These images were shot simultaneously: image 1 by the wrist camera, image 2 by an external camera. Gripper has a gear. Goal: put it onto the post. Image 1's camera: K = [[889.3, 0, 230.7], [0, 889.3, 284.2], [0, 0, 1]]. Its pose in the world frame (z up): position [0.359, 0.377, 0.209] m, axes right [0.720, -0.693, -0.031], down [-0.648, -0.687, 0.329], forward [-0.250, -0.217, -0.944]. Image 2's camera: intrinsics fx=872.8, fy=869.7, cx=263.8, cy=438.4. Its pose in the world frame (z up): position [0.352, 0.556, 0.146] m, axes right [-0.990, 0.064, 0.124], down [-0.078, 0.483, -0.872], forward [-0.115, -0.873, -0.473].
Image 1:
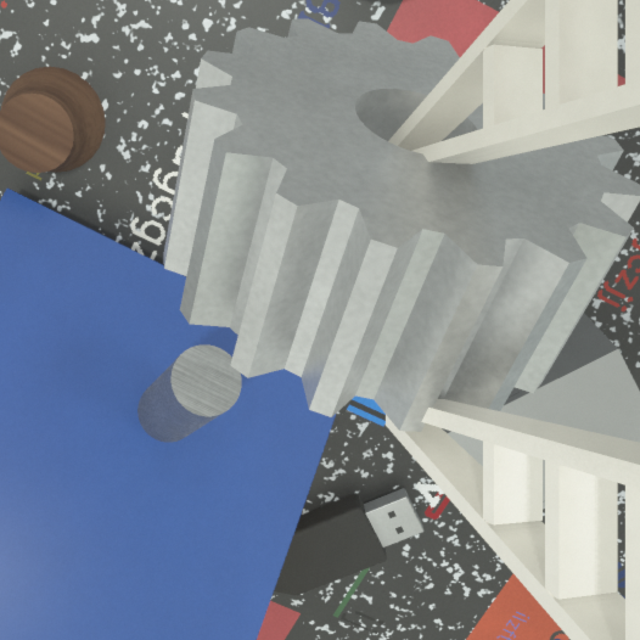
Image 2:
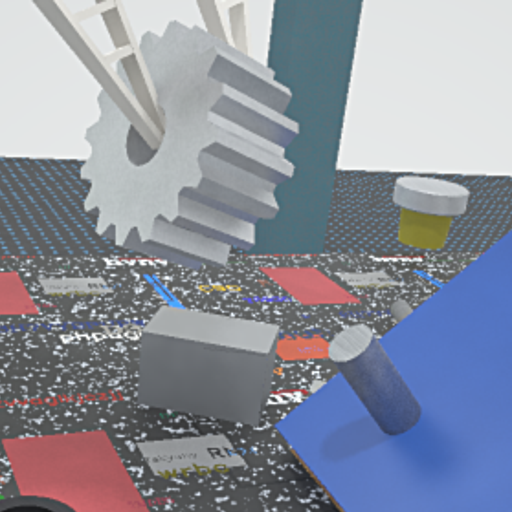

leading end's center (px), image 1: (360, 277)
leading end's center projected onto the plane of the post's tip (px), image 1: (224, 379)
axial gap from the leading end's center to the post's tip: 0.0622 m
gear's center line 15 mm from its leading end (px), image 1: (396, 178)

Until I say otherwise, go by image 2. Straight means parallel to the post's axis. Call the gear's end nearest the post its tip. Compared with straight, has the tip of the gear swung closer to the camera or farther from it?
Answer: farther
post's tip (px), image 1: (206, 380)
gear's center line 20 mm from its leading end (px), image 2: (154, 138)

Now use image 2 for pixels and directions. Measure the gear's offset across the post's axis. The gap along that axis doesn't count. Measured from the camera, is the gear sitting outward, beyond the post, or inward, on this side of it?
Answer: Outward

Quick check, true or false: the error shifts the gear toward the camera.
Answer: False

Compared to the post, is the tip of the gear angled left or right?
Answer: Right.
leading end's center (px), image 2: (220, 168)
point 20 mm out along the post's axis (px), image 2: (315, 292)
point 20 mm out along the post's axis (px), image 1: (237, 355)
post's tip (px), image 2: (349, 342)
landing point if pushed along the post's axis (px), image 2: (340, 342)

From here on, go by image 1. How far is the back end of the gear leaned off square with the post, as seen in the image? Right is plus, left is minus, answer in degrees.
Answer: -3°

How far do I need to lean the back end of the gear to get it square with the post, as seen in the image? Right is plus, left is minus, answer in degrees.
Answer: 3°
